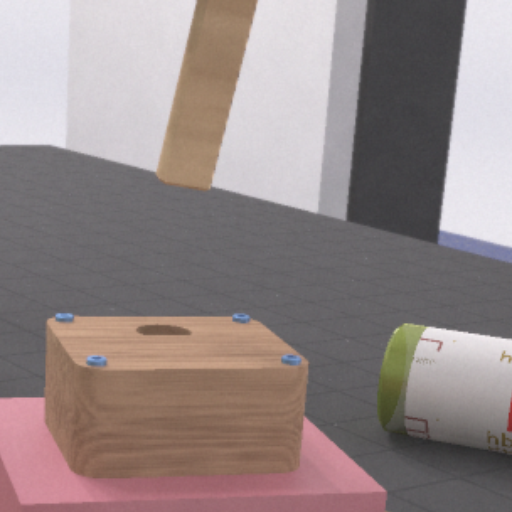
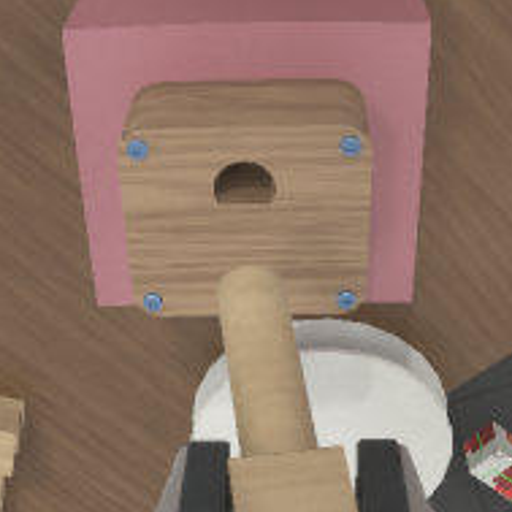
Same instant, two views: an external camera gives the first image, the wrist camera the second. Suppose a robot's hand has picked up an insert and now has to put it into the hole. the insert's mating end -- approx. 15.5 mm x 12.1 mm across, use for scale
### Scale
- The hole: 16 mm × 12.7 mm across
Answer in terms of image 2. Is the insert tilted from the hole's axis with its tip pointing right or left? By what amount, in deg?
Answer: left, 9°
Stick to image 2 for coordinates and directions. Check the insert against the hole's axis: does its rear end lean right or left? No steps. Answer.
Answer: right
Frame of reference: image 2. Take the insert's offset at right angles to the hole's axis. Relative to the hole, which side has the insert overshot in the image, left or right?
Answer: Right
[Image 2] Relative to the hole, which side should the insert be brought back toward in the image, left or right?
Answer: Left
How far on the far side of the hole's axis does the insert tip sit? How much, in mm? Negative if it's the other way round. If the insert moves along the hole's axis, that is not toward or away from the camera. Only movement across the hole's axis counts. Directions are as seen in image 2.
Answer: 1.8
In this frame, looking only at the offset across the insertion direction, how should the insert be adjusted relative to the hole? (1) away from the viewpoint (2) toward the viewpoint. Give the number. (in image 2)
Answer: 2
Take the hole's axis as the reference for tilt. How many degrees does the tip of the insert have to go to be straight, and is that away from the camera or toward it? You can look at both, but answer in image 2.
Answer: 9°, away from the camera
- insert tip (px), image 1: (182, 183)
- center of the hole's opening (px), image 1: (163, 331)
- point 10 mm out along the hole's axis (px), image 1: (165, 296)
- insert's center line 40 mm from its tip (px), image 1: (218, 37)
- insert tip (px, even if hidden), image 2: (250, 287)
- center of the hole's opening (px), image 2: (244, 189)
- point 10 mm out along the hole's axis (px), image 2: (243, 208)
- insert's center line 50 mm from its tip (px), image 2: (281, 464)
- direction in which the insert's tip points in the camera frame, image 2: [-0.15, -0.82, 0.55]
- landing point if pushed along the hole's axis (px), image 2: (254, 195)
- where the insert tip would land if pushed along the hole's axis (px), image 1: (174, 333)
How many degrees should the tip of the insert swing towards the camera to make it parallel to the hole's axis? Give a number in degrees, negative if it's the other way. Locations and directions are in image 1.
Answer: 8
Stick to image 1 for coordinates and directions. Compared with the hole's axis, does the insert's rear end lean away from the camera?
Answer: no
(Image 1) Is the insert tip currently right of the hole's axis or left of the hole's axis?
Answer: right
